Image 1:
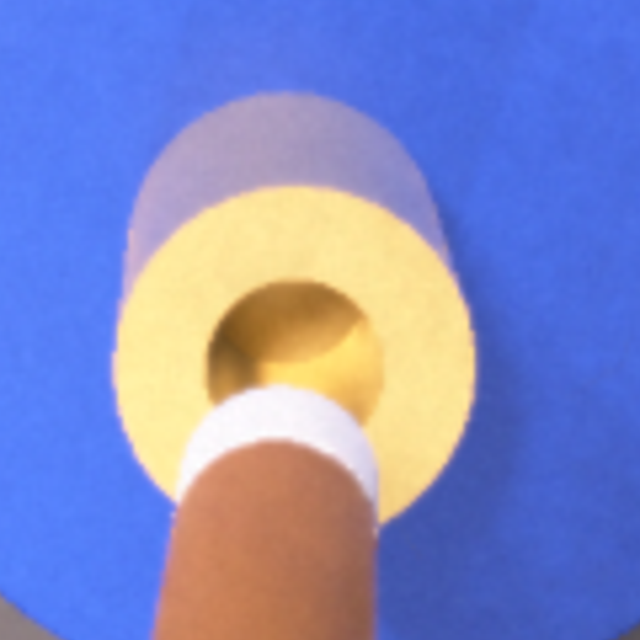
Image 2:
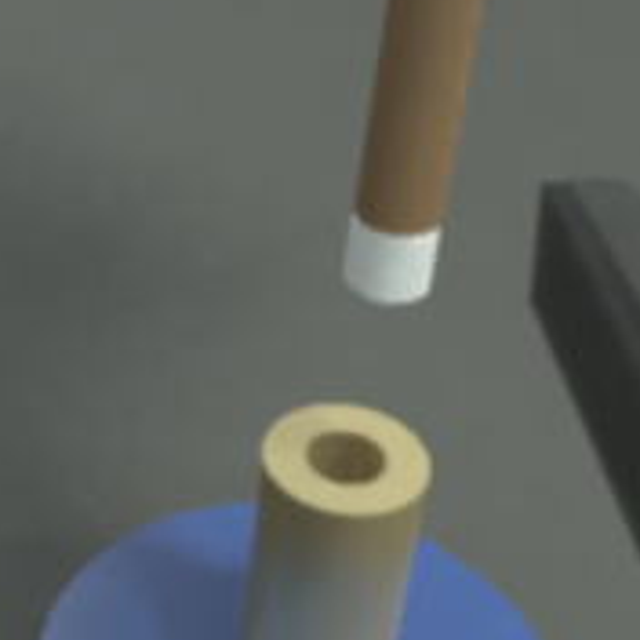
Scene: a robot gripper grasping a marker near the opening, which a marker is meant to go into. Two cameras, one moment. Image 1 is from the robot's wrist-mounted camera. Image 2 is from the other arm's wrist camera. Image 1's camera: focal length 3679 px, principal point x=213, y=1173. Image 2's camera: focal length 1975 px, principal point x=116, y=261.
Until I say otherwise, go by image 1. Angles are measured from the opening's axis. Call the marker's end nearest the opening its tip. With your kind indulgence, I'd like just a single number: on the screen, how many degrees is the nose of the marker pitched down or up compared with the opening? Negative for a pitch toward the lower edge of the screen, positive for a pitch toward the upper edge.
+3°
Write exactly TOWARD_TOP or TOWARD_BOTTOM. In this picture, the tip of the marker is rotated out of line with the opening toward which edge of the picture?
TOWARD_TOP
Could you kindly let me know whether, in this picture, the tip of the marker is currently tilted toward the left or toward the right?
The tip is tilted toward the right.
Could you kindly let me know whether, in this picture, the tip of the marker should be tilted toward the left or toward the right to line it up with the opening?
The tip should be tilted toward the left.
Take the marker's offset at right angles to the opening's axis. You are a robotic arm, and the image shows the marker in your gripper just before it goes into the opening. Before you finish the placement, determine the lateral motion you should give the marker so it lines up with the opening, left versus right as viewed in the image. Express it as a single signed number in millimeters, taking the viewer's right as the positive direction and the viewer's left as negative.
+1 mm
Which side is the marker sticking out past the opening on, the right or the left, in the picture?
left
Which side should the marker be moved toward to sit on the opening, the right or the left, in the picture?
right
